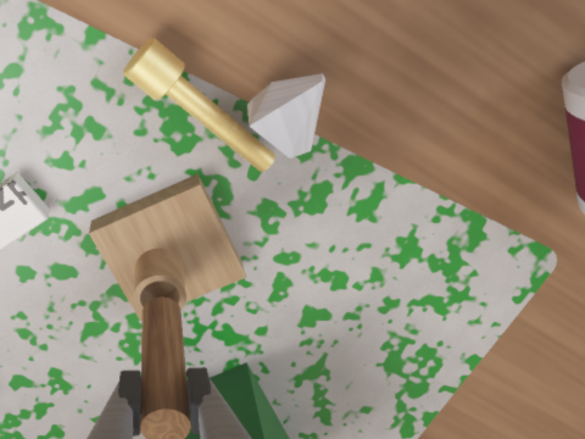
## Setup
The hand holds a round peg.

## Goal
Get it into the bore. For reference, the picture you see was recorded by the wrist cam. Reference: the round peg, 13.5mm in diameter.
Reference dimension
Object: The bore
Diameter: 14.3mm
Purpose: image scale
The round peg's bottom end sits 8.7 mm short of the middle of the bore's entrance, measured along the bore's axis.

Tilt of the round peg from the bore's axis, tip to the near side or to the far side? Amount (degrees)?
near side, 3.4 degrees
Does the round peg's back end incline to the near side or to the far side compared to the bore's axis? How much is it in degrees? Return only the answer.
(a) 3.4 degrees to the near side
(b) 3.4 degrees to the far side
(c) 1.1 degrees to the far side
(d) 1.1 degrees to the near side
b
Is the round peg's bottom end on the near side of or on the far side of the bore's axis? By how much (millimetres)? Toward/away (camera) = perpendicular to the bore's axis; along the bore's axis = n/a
near side, 0.8 mm
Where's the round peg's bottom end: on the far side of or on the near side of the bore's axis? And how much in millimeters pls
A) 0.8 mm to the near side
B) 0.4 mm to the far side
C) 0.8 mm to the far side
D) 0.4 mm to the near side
A
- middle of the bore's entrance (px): (159, 298)
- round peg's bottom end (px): (161, 312)
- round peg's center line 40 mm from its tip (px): (165, 422)
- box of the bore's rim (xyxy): [140, 281, 179, 314]
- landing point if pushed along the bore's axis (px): (160, 296)
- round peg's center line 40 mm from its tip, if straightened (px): (165, 416)
